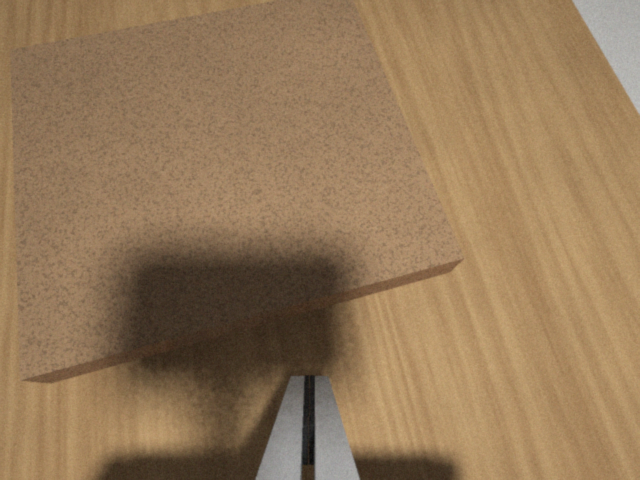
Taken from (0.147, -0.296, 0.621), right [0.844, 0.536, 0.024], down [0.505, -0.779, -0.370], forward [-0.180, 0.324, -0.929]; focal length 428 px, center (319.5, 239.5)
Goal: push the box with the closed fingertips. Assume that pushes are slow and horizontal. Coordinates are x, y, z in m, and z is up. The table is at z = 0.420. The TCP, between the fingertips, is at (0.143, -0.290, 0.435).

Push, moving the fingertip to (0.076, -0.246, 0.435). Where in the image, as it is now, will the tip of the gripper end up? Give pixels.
(241, 227)

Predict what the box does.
It slides along with almost no turn.

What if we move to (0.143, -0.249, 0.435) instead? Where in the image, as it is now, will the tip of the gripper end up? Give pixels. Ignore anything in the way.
(360, 308)

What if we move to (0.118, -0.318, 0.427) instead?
(223, 418)

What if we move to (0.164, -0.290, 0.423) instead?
(351, 421)
